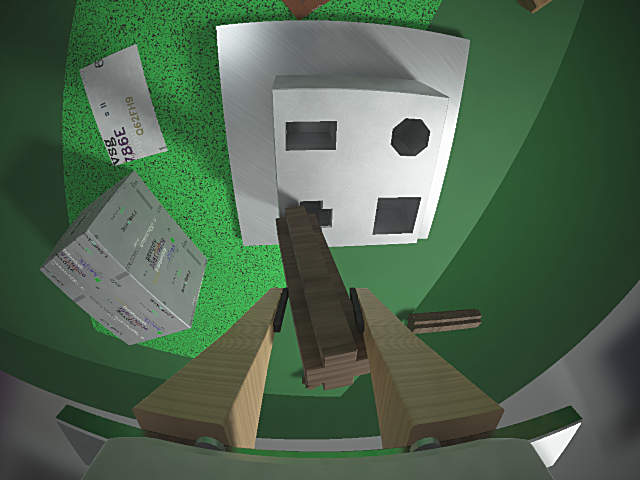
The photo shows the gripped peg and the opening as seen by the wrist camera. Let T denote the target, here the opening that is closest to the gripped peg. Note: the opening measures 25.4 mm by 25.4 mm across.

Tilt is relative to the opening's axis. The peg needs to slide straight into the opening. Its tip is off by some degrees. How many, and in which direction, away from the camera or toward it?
6 degrees, away from the camera.
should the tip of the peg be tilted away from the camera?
no
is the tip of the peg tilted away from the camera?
yes
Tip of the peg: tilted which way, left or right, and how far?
7° to the left
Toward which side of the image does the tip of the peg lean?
Left
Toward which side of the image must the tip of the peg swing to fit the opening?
Right
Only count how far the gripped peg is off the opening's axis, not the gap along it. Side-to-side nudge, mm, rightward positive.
9.5 mm
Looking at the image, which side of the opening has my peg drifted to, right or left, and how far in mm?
Left, 9.5 mm
